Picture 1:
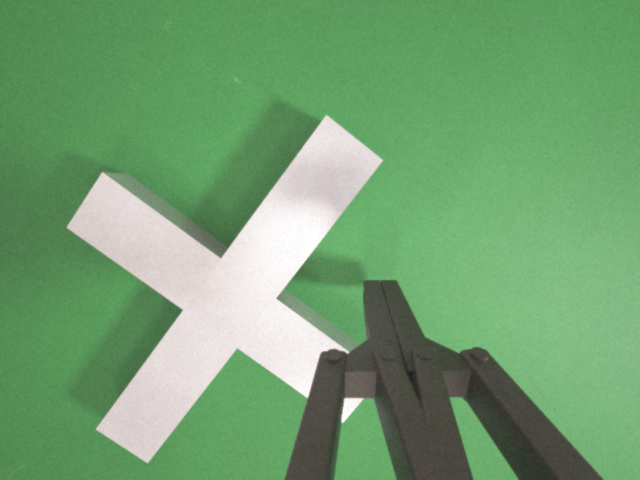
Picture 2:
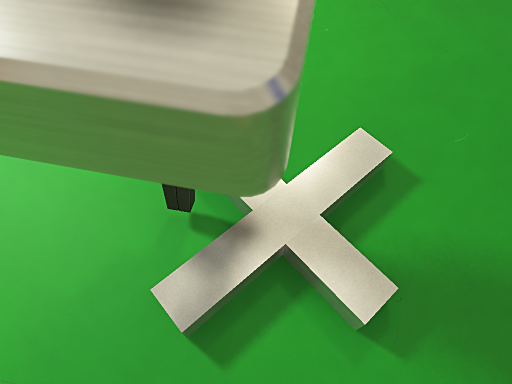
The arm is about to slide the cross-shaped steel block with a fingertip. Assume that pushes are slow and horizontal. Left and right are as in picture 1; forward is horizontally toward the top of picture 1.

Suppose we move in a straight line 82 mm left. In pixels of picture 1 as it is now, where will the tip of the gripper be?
[178, 289]

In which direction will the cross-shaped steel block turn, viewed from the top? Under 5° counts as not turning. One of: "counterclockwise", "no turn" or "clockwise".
counterclockwise
